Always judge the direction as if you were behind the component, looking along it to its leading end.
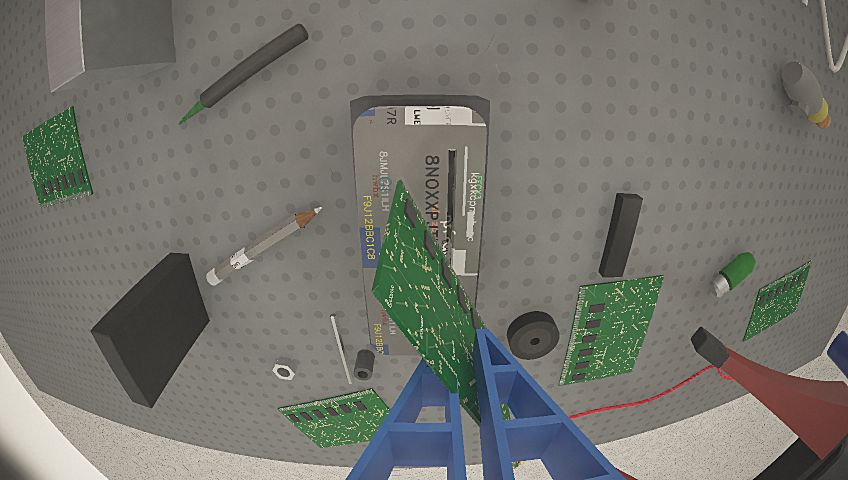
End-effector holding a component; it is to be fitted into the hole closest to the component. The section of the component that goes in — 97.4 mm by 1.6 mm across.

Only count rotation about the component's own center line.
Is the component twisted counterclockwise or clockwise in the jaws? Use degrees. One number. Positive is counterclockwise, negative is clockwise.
28
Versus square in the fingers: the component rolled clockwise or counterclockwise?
counterclockwise
